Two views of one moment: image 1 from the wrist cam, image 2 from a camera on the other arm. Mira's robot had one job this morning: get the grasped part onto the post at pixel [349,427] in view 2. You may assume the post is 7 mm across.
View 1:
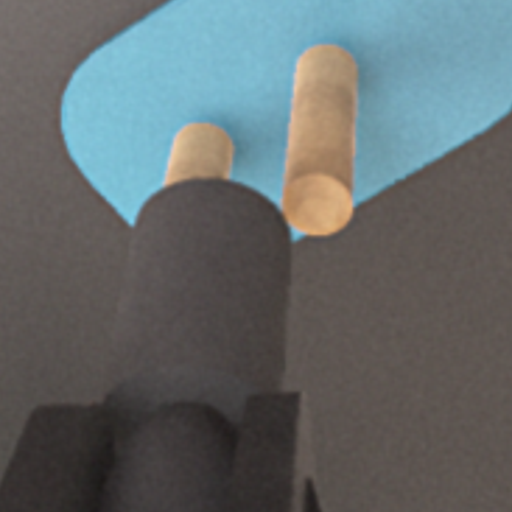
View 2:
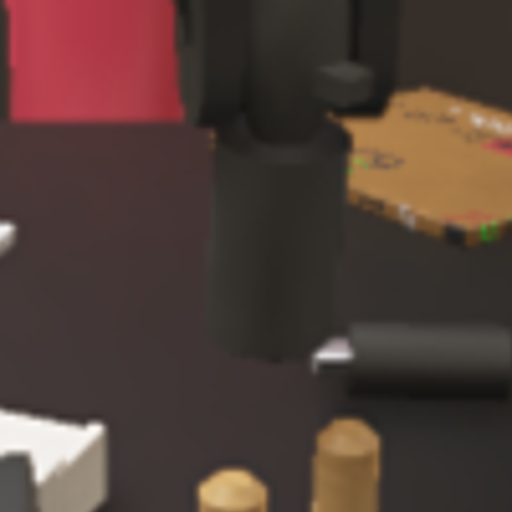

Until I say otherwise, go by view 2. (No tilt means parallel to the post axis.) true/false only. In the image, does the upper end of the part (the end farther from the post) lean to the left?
false
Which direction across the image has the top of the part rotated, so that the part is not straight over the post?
Right
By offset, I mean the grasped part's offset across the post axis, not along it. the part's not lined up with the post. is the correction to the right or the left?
to the right
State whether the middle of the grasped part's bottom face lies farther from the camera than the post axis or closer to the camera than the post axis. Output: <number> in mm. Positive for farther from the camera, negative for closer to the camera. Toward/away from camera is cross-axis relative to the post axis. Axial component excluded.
2.0
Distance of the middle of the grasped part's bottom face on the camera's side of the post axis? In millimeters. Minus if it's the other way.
-2.0
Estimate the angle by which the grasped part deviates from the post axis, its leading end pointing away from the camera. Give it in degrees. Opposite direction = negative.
7
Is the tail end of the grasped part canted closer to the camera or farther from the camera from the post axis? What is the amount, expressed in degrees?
7 degrees closer
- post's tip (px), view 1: (316, 214)
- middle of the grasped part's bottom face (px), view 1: (213, 237)
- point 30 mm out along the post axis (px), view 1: (301, 411)
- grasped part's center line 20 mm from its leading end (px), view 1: (193, 399)
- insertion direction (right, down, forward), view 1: [-0.05, -0.61, 0.79]
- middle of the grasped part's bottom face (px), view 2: (268, 330)
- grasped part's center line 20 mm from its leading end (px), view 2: (281, 162)
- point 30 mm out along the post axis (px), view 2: (366, 167)
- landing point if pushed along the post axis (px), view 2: (265, 415)
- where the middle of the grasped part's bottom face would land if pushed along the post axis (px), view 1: (224, 177)
